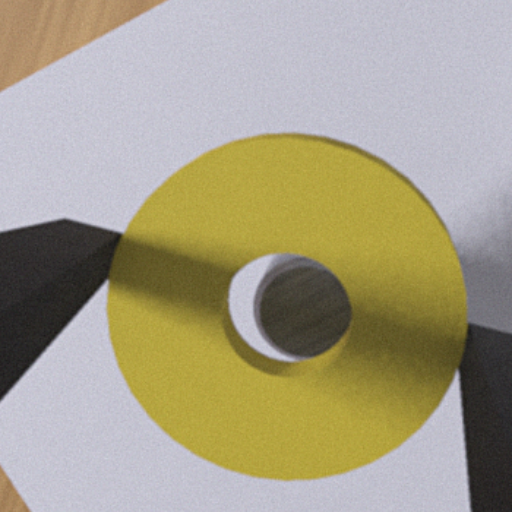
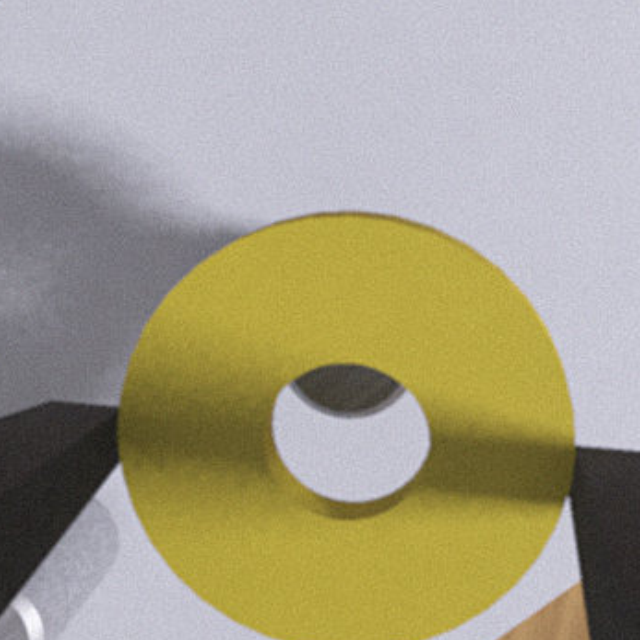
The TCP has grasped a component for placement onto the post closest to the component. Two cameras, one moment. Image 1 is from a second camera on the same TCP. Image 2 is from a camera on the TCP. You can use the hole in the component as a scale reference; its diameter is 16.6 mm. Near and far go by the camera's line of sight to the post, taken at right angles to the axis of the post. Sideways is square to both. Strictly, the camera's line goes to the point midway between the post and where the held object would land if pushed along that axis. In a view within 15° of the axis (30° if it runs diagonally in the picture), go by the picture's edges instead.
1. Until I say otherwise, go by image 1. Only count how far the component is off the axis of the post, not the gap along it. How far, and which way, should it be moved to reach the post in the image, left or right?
2.4 mm right
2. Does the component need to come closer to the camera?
No.
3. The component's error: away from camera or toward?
Toward the camera.
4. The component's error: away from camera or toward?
Toward the camera.
